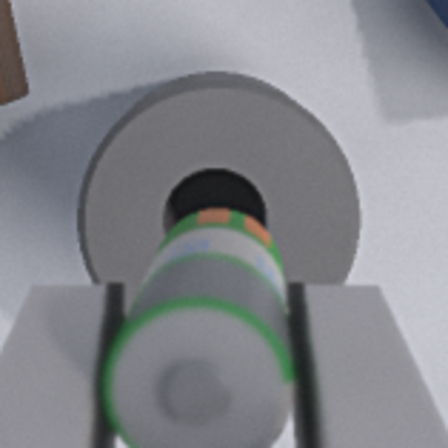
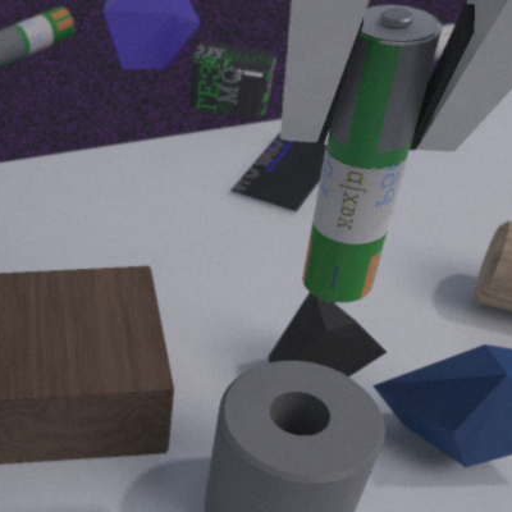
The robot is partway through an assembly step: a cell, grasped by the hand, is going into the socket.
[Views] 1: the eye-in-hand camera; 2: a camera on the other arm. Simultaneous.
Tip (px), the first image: [218, 271]
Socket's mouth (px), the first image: [215, 219]
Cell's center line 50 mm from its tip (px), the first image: [198, 391]
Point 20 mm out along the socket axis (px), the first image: [216, 242]
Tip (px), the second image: [336, 282]
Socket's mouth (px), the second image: [299, 413]
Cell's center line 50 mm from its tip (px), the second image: [395, 22]
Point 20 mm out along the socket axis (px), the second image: [316, 352]
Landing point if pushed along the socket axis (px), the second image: [300, 413]
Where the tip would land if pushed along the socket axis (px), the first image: [215, 221]
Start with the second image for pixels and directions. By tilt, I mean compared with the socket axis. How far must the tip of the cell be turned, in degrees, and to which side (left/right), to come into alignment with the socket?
2 degrees, left
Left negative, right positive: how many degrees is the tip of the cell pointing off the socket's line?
2°
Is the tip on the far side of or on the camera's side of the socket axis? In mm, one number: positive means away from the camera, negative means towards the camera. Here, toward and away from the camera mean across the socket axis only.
-0.2
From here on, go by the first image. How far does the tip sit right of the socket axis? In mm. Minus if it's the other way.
0.1
